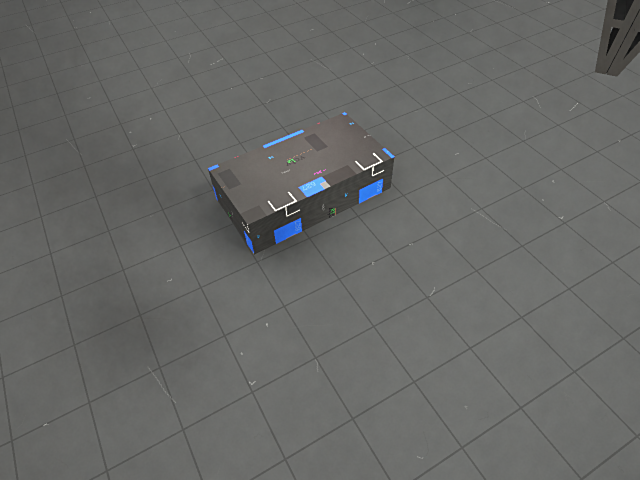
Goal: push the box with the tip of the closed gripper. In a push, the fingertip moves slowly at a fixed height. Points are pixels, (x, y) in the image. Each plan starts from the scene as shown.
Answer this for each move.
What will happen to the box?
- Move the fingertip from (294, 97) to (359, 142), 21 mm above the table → It slides, and turns clockwise by about 25° (seen from above).
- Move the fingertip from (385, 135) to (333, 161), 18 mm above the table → It slides along with almost no turn.
